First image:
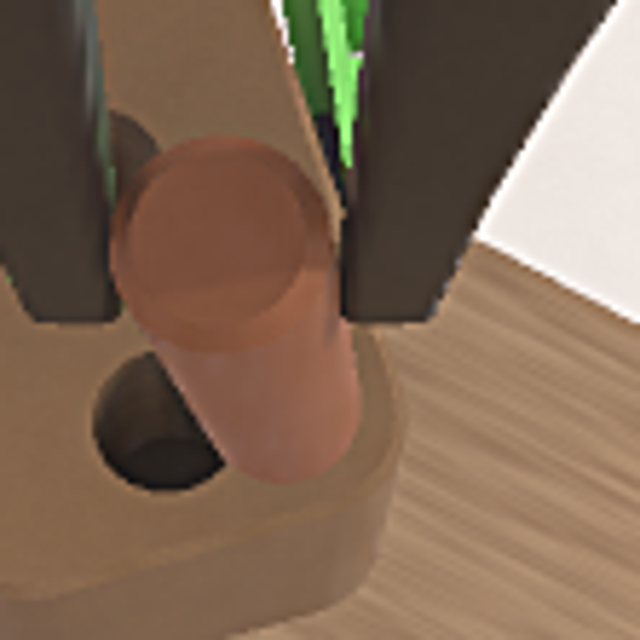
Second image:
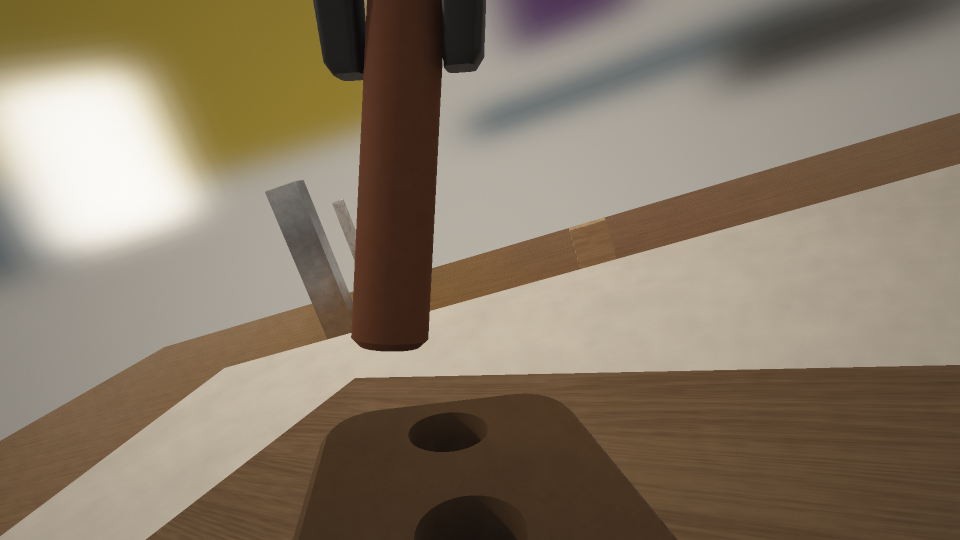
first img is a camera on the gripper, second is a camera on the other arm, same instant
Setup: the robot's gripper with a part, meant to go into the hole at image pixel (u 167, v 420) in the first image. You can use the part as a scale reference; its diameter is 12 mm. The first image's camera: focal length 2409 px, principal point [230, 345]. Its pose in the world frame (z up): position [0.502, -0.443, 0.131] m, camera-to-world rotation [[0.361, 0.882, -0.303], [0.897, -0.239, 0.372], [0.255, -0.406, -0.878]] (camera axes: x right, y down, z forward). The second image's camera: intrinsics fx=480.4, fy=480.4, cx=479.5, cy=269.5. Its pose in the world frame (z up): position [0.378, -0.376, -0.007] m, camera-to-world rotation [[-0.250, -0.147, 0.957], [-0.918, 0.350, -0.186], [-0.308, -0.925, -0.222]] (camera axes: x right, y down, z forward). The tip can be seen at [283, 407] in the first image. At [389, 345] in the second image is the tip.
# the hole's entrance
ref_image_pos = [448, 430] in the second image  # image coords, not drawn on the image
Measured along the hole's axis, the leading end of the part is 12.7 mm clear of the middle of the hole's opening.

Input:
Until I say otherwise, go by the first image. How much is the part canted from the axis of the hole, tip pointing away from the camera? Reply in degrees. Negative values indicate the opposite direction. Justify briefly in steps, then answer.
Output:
If it were straight, the part would be seen about 18° from end-on
It's seen about 10° from end-on
Its back end leans 18 - 10 = 8° nearer to the camera, so its tip points further from the camera
=> 8
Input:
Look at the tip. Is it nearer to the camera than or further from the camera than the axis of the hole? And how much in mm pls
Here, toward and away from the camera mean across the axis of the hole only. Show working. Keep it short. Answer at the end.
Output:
The first image: tip at [283, 407], hole at [167, 420]
The second image: tip at [389, 345], hole at [448, 430]
Let g be the gap along the axis, d the offset away from the first image's camera, and s the offset to the right in the first image
s ≈ 9.2 mm
In the first image it looks 0.2 mm out along the axis: 0.3 g + 0.95 d - 0.08 s = 0.2
In the second image it looks 13.5 mm out along the axis: 0.89 g - 0.45 d + 0.09 s = 13.5
Solving: g = 12.7 mm, d = -3.0 mm
=> 3.0 mm nearer
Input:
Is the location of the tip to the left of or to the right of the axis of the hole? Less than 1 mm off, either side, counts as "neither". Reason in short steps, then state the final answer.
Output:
Tip at [283, 407], hole at [167, 420]
Gap along the axis ≈ 12.7 mm
Pushed straight in, it lands at [280, 454]
Its miss has a component of 112.6 px to the right
Scale that way ≈ 12.3 px/mm
Offset = 112.6 / 12.3 = 9.2 mm
=> right
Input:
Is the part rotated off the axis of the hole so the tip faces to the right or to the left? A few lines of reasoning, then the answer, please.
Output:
Tip at [283, 407]
50 mm back along its center line: [228, 268]
If it were straight, that would be at [301, 141]
The difference has a component of 74.3 px to the left
At about 17.81 px/mm, that's 74.3 / 17.81 = 4.2 mm
Its back end leans asin(4.2 / 50) = 5° that way, so its tip points to the right
=> right
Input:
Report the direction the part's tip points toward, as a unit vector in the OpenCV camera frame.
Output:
[0.08, 0.18, 0.98]
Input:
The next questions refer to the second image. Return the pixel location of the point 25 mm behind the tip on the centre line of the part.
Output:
[397, 186]
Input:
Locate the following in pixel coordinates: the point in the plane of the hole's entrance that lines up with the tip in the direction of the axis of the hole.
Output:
[395, 420]
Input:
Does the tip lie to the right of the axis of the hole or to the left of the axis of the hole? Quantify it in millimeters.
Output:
8.1 mm left
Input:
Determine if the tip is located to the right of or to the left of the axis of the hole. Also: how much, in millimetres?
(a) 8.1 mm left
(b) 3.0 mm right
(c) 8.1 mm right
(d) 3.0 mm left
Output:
a
